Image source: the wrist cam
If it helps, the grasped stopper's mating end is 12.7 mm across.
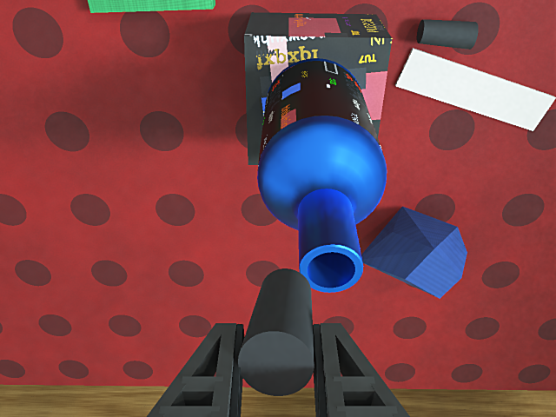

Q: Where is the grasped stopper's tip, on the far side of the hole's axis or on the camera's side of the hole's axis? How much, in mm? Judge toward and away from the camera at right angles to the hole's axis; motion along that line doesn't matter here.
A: camera's side, 10.7 mm

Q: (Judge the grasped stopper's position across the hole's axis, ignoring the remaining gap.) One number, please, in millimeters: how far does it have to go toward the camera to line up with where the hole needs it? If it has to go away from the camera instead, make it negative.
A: -10.7 mm

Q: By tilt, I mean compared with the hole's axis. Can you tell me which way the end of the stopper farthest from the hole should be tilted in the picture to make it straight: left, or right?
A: Right

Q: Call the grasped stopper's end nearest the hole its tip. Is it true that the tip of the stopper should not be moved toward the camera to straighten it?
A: No

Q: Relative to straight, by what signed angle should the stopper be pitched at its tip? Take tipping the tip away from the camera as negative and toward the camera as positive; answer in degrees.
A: +17.1°
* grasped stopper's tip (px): (286, 291)
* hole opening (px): (331, 270)
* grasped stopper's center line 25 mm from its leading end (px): (276, 356)
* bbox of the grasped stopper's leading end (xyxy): [261, 268, 311, 313]
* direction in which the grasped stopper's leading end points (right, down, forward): [0.08, -0.30, 0.95]
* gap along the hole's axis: 18.2 mm
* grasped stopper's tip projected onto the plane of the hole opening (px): (286, 242)
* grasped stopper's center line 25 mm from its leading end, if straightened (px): (284, 386)
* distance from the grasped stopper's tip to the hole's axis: 15.8 mm
